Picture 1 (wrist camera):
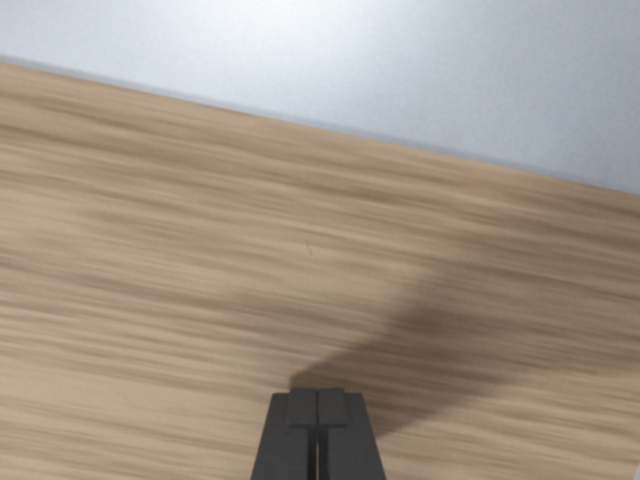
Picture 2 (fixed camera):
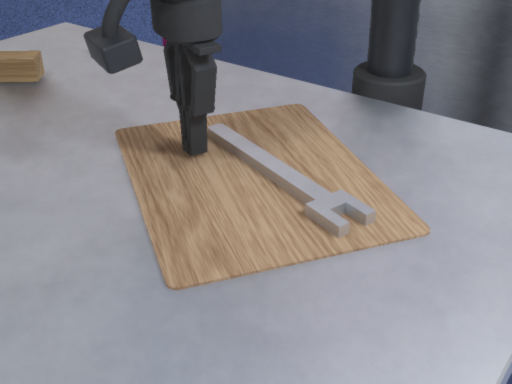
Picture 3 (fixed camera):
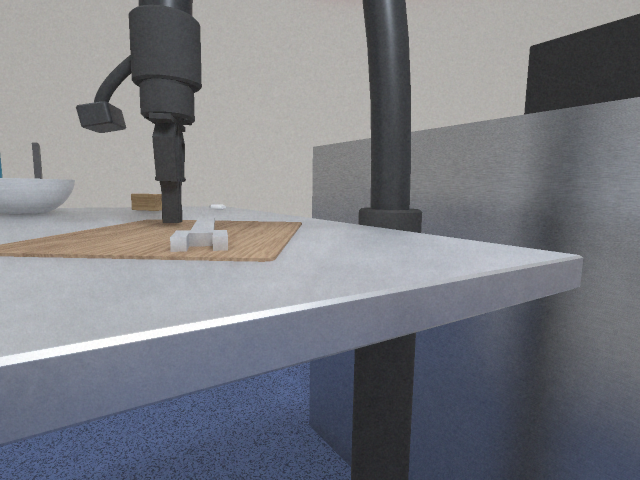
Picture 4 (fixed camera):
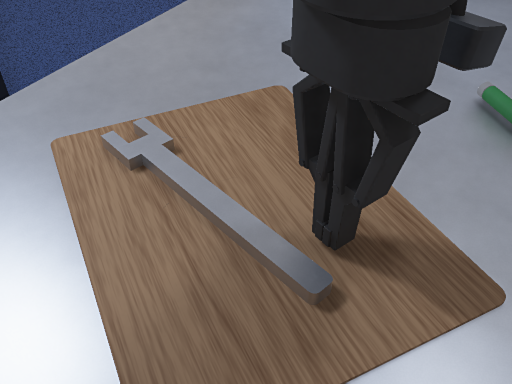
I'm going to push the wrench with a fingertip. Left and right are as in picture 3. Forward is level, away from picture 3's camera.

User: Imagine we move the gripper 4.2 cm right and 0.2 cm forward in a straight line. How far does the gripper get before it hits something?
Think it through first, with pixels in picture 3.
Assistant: Path of the gripper's tip: (172, 222) to (208, 222)
Height above the table: 0.5 cm to 0.5 cm
After 2.0 cm, a finger hits the wrench at (199, 216).
Answer: About 2.0 cm
